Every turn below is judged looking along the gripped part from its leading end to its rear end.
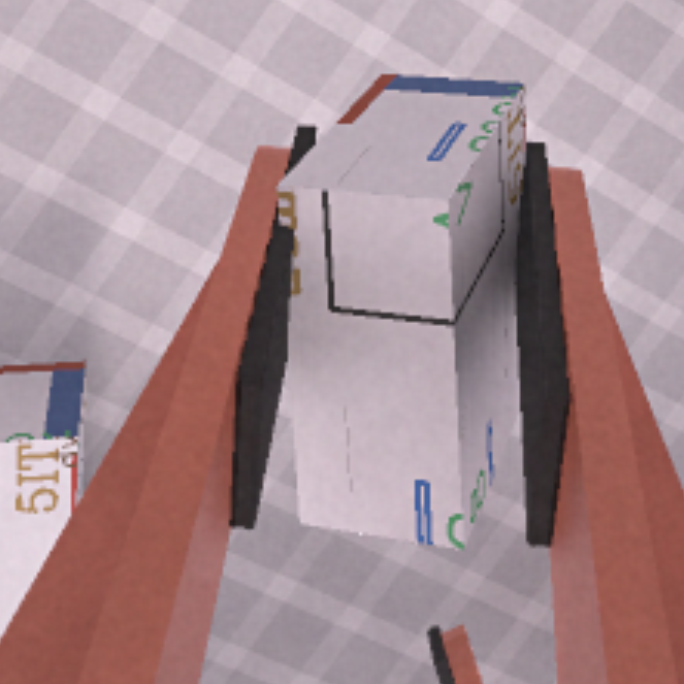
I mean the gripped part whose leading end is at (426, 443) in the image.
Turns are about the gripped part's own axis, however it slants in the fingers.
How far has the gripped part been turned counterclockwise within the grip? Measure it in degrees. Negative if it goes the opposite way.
17
